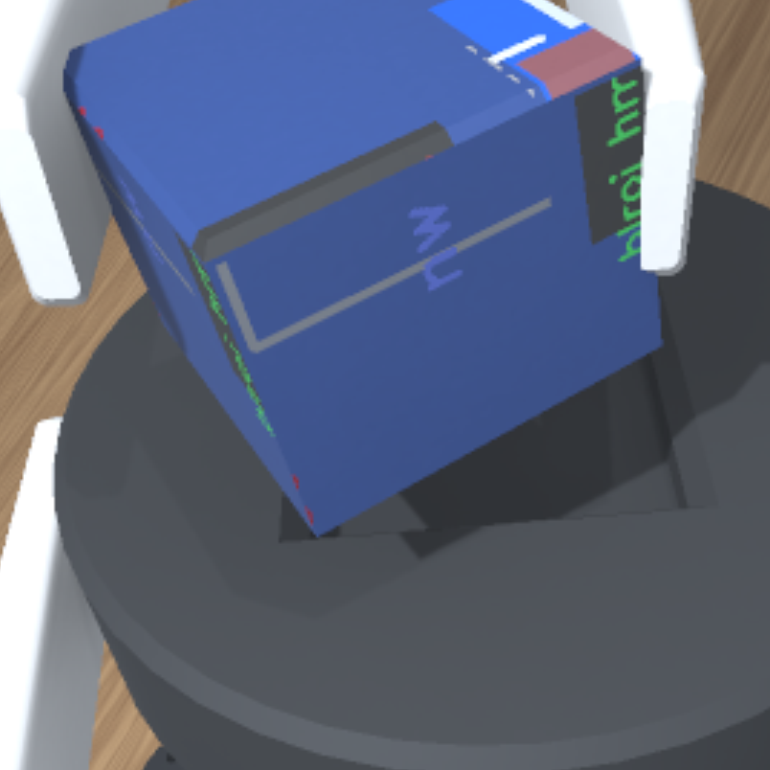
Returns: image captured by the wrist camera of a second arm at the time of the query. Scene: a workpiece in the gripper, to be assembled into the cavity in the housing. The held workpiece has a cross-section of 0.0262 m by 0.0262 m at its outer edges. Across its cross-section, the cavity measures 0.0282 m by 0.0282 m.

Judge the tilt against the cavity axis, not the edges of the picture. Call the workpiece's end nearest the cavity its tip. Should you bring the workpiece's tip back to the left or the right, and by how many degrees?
The left, 6°
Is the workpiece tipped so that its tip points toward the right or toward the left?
Its tip points toward the right.
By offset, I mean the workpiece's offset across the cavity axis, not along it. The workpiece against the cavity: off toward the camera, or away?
toward the camera
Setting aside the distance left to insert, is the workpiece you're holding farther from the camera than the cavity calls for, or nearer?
Nearer
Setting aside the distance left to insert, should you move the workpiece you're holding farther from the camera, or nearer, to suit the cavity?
Farther
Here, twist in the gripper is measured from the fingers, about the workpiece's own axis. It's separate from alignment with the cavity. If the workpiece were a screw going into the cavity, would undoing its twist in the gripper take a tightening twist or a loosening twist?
It would take a tightening twist of 28 degrees.
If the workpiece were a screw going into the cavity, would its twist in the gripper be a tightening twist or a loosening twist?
It would be a loosening twist of 28 degrees.
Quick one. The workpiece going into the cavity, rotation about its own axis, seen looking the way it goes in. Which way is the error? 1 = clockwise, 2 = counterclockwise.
2
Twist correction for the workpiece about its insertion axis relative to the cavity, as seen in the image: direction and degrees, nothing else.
clockwise 28°
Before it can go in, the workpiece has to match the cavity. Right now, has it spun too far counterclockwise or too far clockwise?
counterclockwise
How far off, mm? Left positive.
6.1 mm
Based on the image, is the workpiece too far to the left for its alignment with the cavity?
Yes
